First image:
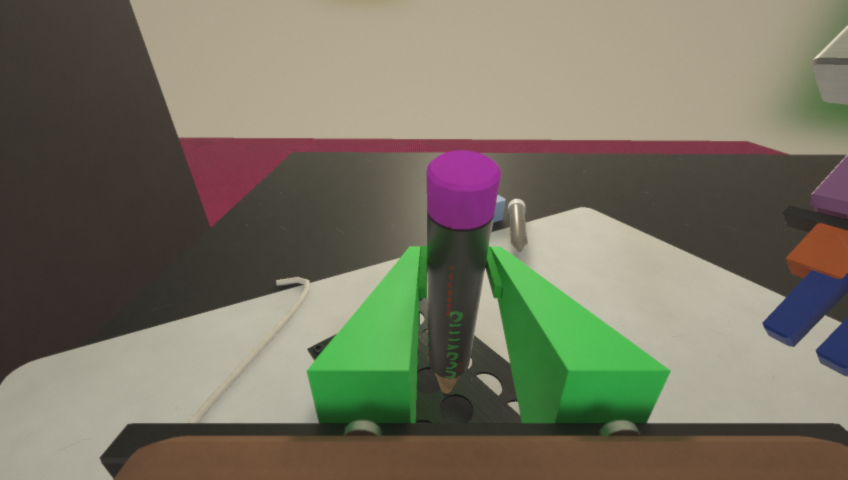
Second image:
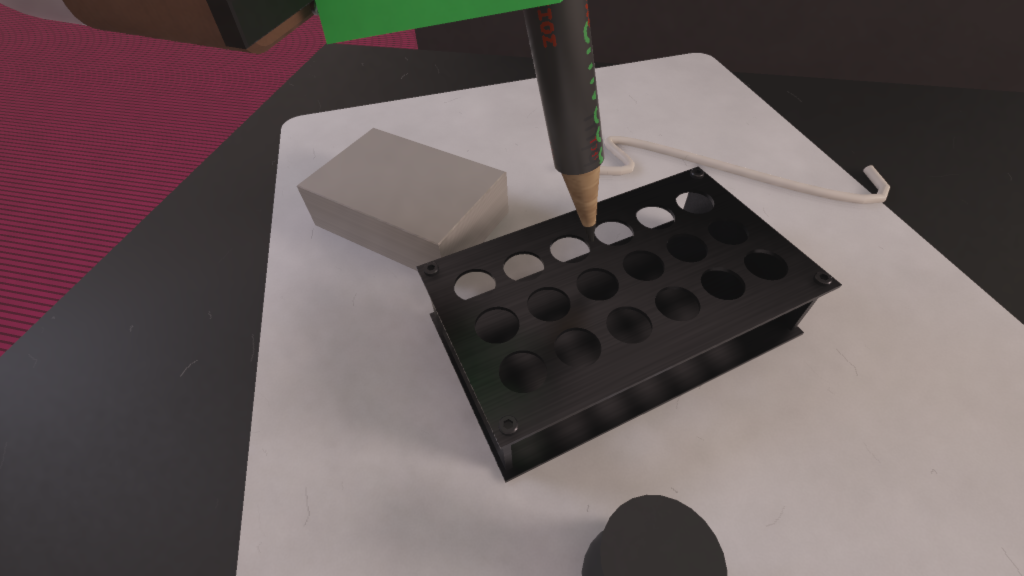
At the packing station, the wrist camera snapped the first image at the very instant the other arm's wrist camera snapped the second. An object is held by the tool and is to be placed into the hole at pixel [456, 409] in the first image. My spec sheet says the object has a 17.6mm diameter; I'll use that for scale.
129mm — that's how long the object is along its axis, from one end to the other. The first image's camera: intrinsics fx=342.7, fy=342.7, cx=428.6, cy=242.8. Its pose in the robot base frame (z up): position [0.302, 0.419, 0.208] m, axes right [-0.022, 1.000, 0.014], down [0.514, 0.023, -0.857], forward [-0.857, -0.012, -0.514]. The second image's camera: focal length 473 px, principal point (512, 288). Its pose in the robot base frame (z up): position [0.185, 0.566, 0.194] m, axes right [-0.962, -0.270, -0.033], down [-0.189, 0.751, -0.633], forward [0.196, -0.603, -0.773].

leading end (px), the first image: (445, 396)
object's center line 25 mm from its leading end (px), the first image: (447, 372)
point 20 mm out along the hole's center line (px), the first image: (458, 385)
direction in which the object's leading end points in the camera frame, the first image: [0.00, 0.73, 0.69]
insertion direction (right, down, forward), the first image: [-0.01, 0.86, 0.51]
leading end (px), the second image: (591, 240)
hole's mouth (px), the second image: (597, 283)
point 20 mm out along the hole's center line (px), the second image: (603, 251)
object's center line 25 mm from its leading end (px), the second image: (583, 190)
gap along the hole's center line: 18 mm
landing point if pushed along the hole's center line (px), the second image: (587, 270)
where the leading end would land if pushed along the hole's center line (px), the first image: (444, 418)

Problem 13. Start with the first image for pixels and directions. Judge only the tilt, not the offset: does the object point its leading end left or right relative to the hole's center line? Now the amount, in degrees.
0.8° left

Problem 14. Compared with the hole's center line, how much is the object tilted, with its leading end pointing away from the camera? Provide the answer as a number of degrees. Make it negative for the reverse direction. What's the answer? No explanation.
12.3

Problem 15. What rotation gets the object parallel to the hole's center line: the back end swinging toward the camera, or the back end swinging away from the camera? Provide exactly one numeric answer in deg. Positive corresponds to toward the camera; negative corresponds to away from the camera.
-12.3

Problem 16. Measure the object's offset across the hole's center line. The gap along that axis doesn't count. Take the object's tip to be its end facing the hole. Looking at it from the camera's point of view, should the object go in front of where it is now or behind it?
behind

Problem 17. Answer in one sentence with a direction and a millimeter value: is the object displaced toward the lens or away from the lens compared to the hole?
It is displaced 6 mm toward the lens.
